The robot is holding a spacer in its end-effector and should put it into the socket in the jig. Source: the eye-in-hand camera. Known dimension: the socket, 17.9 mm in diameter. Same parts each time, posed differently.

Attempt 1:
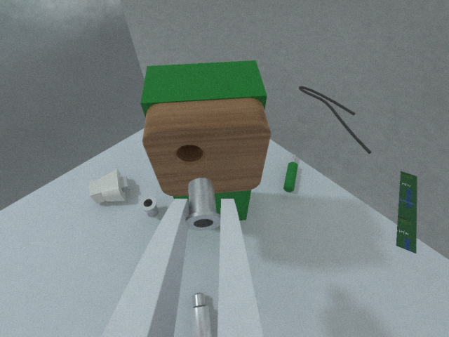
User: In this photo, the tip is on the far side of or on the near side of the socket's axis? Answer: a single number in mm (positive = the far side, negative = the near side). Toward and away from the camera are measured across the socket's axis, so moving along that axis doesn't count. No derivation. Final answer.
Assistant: 0
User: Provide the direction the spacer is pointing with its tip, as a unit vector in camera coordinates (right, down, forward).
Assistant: [-0.11, -0.80, 0.59]
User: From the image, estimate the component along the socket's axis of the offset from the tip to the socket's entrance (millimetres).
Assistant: 24

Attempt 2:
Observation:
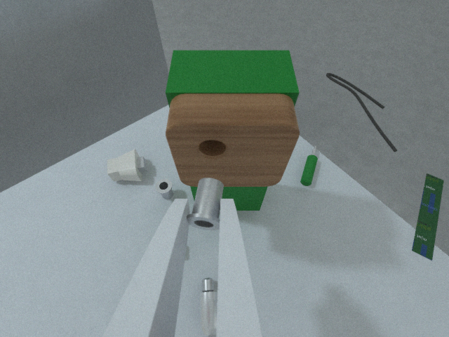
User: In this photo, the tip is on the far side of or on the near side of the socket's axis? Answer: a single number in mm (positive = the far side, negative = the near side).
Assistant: 4
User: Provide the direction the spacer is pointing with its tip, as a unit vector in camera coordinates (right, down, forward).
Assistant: [0.14, -0.84, 0.52]
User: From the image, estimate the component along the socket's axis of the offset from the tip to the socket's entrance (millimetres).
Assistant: 23

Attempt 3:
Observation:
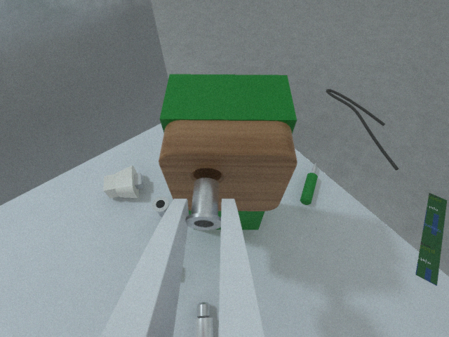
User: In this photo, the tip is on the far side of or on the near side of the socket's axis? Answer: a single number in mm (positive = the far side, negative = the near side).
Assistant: -1
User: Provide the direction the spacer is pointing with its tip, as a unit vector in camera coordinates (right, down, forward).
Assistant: [0.02, -0.83, 0.55]
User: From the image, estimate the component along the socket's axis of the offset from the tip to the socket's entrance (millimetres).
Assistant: 6

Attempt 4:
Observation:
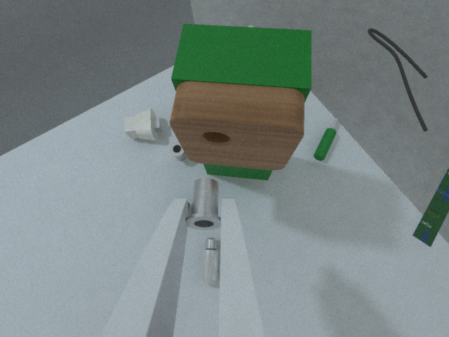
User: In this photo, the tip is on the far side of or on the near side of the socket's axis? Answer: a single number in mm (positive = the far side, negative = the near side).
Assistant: -1
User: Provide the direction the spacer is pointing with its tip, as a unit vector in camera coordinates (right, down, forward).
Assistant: [0.00, -0.83, 0.55]
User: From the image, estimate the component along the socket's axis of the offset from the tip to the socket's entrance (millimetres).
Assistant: 31

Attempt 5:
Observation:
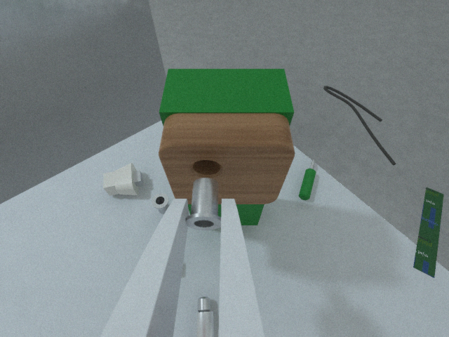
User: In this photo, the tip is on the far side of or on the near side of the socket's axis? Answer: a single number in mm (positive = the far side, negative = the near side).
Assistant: 0
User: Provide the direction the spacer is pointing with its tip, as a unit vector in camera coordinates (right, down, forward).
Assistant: [0.00, -0.83, 0.55]
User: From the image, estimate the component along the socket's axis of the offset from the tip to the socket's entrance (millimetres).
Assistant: 11
